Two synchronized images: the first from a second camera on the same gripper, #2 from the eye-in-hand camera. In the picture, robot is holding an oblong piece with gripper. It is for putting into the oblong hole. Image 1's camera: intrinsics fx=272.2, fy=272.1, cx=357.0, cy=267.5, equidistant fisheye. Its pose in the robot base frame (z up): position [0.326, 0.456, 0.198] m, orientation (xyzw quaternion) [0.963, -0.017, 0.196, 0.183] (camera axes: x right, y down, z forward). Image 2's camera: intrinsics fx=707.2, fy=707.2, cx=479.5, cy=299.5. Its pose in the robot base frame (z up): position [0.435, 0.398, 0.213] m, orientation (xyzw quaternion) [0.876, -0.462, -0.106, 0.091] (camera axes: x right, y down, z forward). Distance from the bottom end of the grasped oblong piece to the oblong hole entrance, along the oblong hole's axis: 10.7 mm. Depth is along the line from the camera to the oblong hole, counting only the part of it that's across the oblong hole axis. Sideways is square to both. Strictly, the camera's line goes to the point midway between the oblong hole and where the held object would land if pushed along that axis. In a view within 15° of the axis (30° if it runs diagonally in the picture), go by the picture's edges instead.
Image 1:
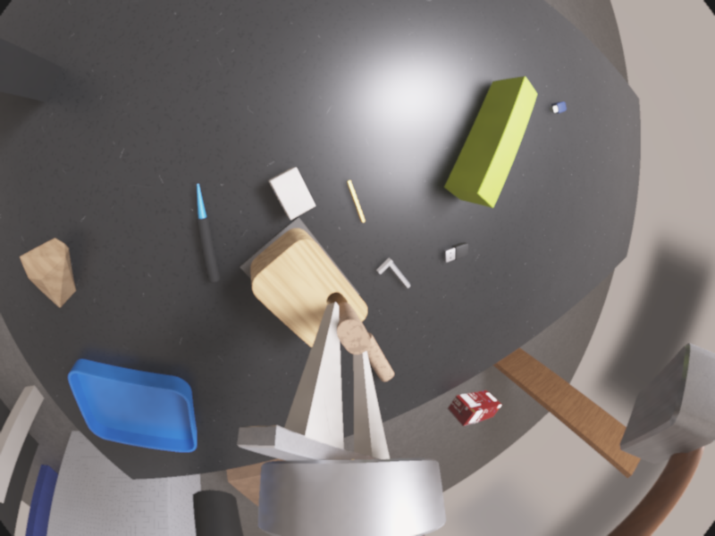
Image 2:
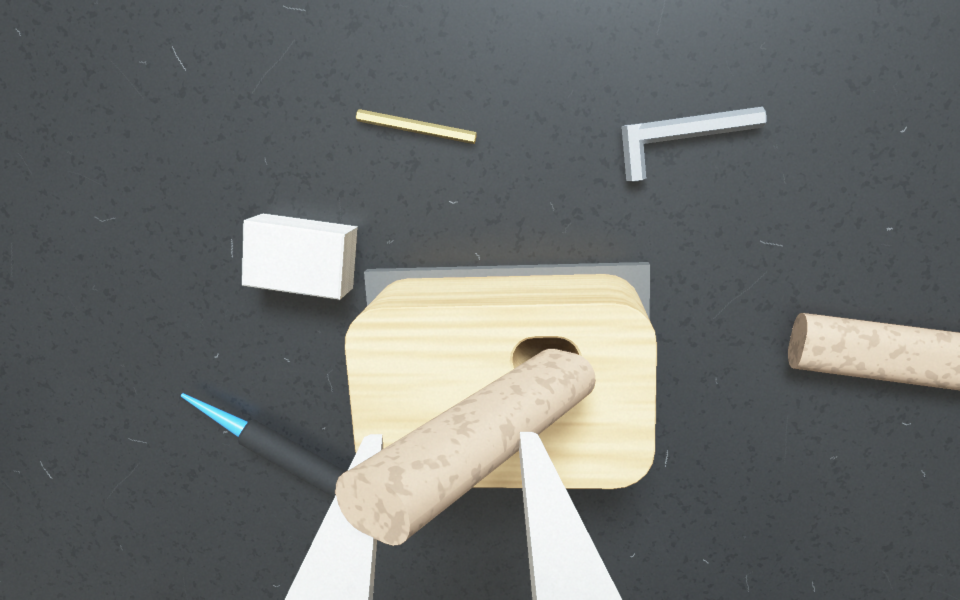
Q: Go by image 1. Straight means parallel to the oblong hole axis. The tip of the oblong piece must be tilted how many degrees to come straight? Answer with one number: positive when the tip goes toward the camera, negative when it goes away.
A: +28°
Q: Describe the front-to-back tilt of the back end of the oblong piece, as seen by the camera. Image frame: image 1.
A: Leaning toward the camera
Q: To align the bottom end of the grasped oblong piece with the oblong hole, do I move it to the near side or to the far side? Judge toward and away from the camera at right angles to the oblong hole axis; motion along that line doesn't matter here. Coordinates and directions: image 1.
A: Near side
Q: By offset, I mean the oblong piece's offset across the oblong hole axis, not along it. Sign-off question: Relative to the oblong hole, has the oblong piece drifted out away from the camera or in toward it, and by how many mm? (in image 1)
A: Out away from the camera, 5 mm
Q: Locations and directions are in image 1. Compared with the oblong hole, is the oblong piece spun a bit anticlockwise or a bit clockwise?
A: clockwise
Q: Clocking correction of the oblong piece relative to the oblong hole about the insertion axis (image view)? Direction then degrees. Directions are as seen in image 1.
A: CCW 3 deg
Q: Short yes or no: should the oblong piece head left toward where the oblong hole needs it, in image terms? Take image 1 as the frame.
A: Yes
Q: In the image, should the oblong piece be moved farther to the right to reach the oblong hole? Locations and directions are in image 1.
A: No
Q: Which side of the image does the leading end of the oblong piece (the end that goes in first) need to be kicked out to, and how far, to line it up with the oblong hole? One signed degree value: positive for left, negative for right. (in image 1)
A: 3°
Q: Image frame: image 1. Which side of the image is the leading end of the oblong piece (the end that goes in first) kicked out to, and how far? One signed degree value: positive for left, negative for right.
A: -3°
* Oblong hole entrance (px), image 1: (337, 302)
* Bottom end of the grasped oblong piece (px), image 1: (346, 313)
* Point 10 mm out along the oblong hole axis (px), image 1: (341, 309)
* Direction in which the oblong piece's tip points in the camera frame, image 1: [-0.09, 0.02, 1.00]
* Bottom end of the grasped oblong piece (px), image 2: (564, 373)
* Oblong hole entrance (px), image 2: (545, 361)
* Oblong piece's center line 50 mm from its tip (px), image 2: (441, 459)
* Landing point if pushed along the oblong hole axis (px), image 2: (564, 358)
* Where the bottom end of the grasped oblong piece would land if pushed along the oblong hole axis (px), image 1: (341, 306)
